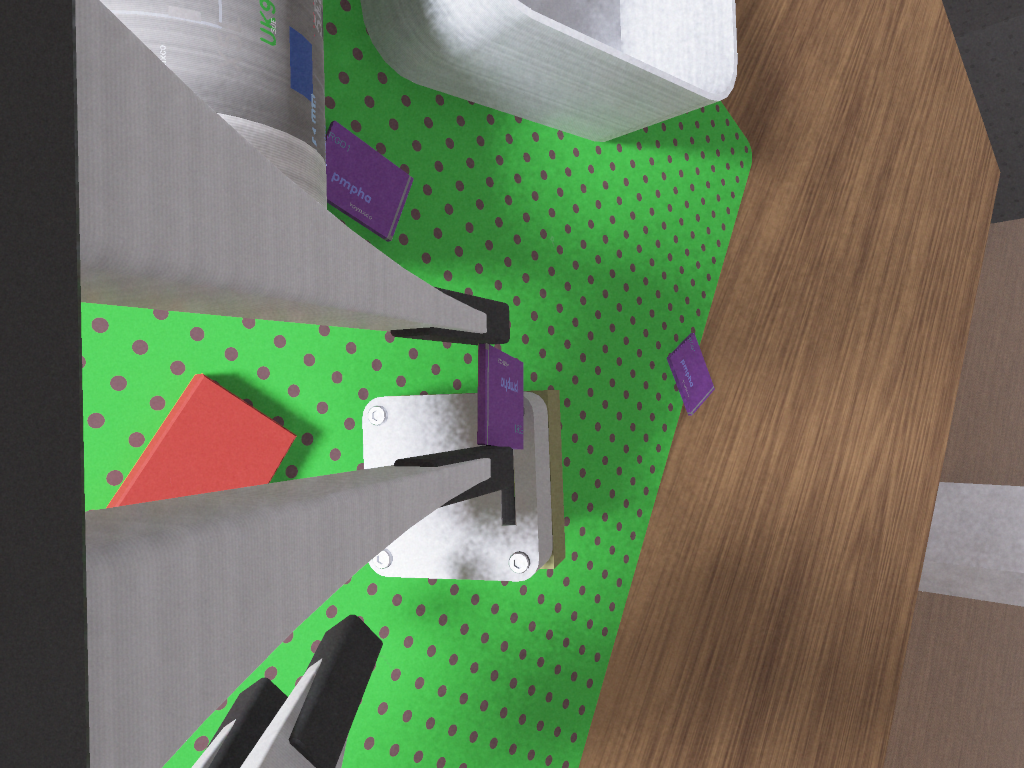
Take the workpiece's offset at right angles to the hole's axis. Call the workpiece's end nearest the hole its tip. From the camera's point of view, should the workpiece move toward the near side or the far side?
Toward the far side.

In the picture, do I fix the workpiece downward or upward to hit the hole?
Fix it downward in the picture.

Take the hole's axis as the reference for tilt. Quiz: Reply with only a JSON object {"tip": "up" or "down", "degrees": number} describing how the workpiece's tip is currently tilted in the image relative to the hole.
{"tip": "down", "degrees": 6.5}

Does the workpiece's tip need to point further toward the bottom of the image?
No
